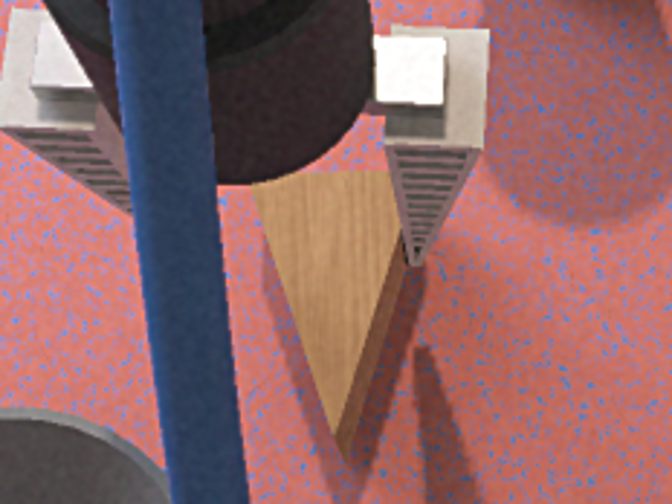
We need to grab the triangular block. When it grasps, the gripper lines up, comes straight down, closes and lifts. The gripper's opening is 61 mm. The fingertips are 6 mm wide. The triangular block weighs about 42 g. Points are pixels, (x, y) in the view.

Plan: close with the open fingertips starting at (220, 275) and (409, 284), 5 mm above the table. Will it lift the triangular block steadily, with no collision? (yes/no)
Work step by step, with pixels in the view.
Way in: clear.
The fingers overlap it by 27 mm from their tips.
Width at the pads: 39 mm
Once gripped, the pads press on it about 15° from head-on.
Weight: about 42 g
Center of mass: (338, 277), 3 mm horizontally from the middle of where it's gripped
The pads can hold that.
Answer: yes
